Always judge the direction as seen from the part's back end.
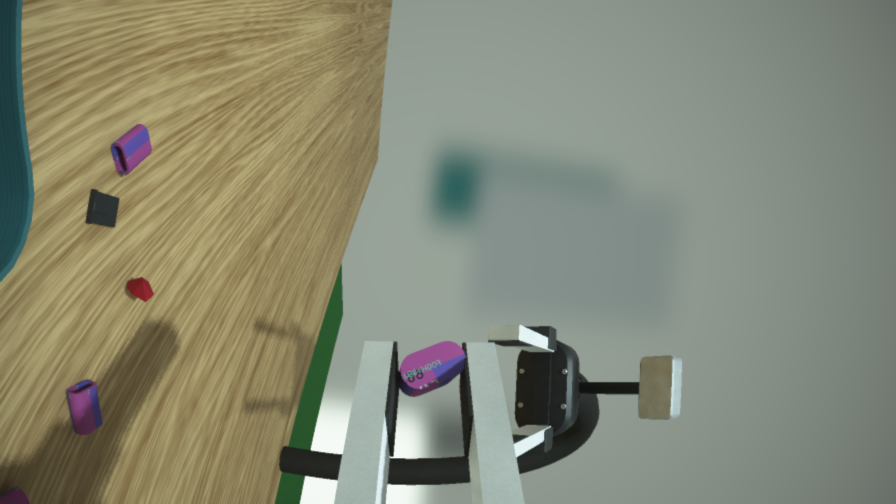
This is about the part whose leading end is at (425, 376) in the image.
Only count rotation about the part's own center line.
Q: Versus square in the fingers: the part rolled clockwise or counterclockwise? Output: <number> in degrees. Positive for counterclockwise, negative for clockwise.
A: 24
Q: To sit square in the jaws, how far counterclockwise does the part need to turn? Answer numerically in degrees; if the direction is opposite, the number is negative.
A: -24
